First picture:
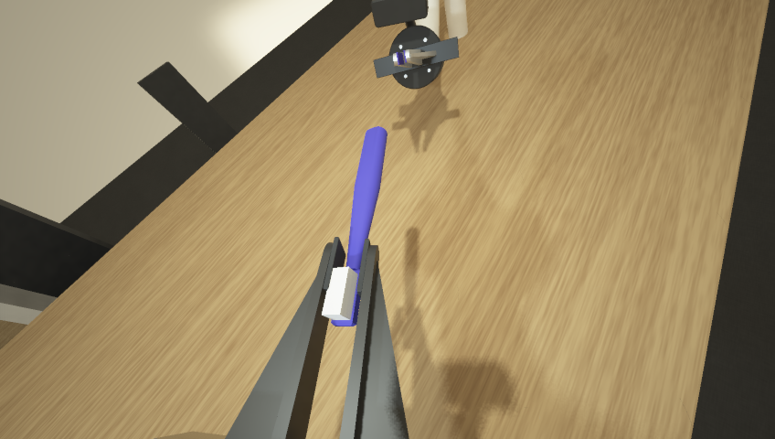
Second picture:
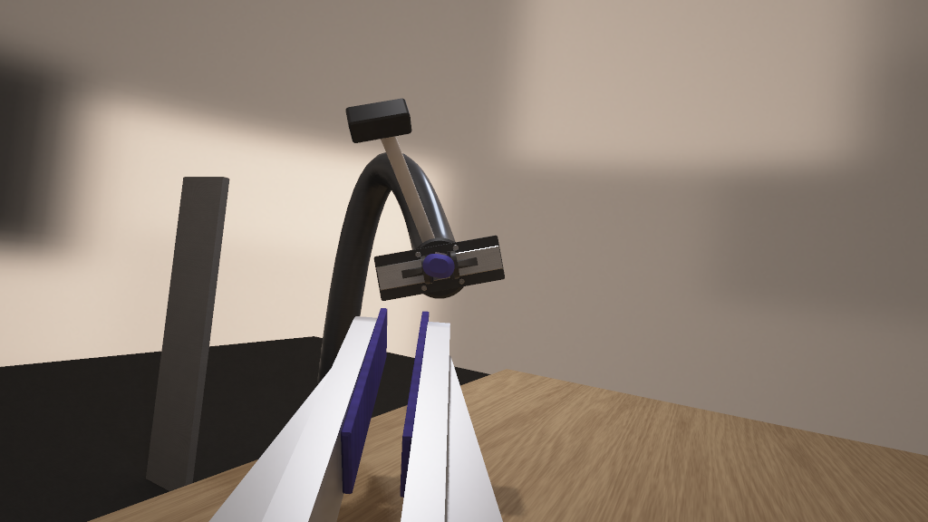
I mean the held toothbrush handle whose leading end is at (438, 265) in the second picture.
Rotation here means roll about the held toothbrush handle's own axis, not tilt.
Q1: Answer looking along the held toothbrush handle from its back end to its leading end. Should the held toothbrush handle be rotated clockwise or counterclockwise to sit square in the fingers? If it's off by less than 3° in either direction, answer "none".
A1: clockwise
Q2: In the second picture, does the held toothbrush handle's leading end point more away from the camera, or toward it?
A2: toward
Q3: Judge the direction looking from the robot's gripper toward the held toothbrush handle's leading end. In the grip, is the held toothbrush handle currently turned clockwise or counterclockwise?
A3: counterclockwise
